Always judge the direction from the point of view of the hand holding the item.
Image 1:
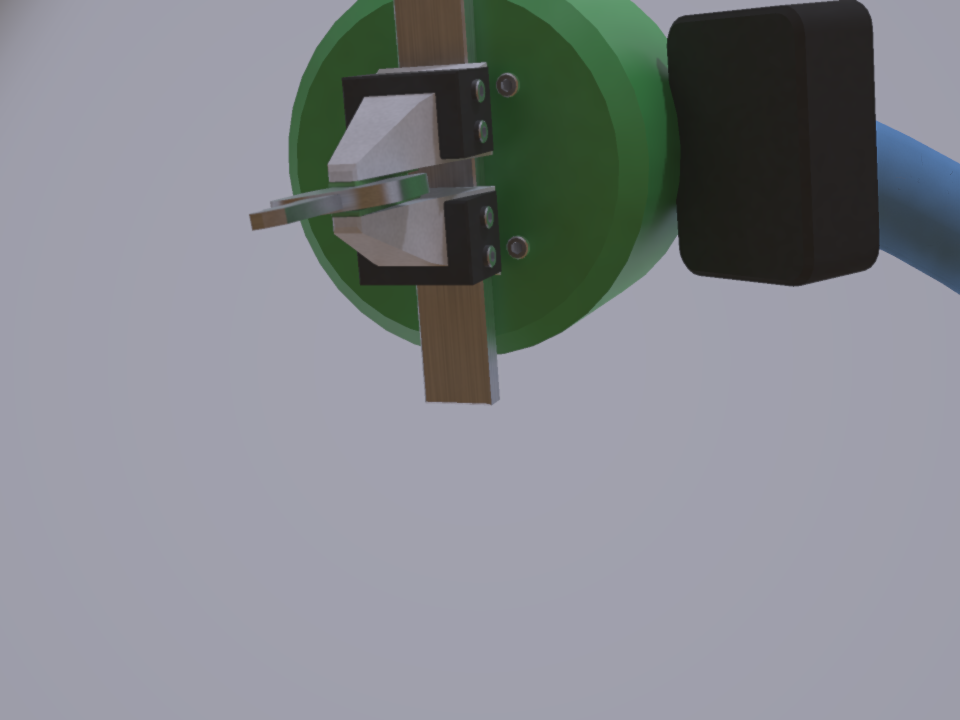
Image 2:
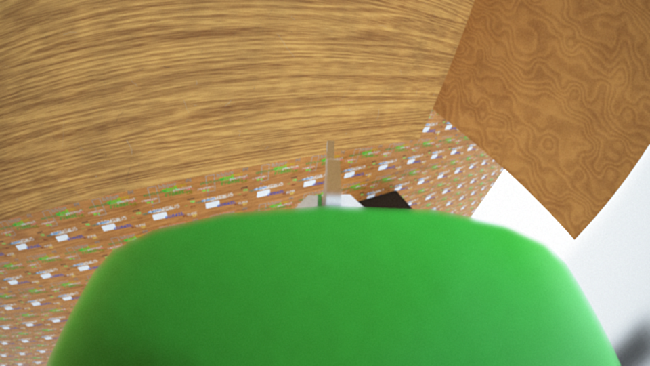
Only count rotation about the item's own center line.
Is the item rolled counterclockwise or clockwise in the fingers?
clockwise
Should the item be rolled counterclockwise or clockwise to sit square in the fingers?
counterclockwise
